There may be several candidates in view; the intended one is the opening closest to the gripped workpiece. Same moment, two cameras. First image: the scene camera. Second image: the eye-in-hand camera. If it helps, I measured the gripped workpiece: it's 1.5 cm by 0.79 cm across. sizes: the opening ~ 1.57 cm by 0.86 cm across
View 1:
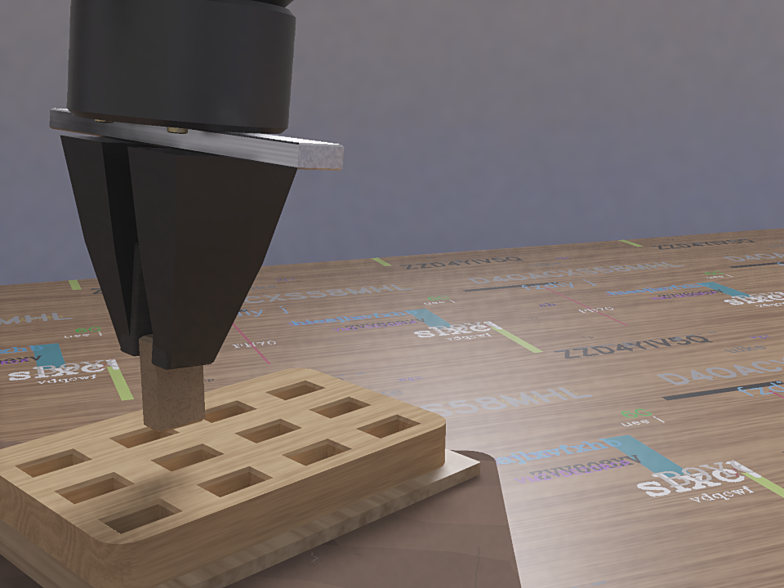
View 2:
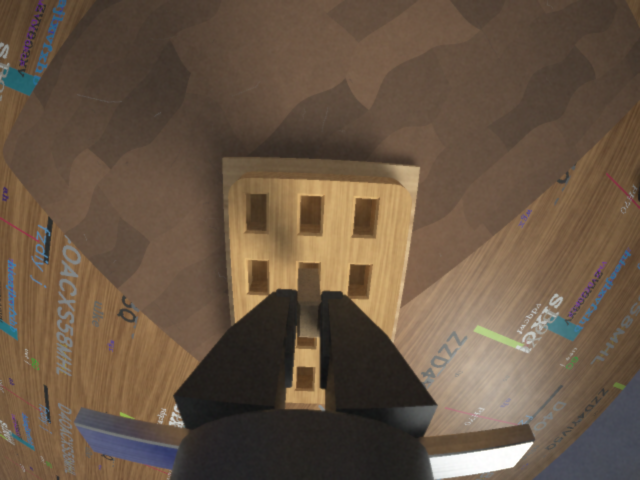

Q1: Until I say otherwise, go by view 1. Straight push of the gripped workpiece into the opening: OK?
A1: Not yet. Tilt the gripped workpiece's rear end 2° closer to the camera, pivoting on its leading end. Shift the gripped workpiece 3 mm right and 2 mm farther from the camera. Then slide it straight in.
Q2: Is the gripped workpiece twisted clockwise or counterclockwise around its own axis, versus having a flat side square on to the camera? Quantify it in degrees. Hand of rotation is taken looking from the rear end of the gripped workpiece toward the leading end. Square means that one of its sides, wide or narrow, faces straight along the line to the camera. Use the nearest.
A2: 33° counterclockwise
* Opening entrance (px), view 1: (187, 457)
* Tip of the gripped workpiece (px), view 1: (175, 424)
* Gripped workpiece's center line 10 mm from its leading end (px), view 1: (173, 390)
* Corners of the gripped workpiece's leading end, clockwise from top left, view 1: (148, 427), (188, 416), (200, 421), (160, 432)
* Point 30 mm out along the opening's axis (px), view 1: (184, 356)
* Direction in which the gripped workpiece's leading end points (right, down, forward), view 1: [0.00, 0.98, 0.21]
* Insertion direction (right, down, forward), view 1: [-0.02, 0.97, 0.25]
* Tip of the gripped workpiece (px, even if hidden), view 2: (307, 284)
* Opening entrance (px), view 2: (307, 279)
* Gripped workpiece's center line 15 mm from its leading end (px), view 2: (308, 304)
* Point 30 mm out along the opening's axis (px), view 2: (306, 318)
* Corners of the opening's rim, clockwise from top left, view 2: (298, 263), (318, 263), (317, 295), (297, 295)
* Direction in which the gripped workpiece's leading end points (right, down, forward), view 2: [-0.05, -0.38, 0.92]
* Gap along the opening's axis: 11 mm
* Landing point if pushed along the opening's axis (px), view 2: (308, 272)
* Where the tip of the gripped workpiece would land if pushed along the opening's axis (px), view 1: (176, 460)
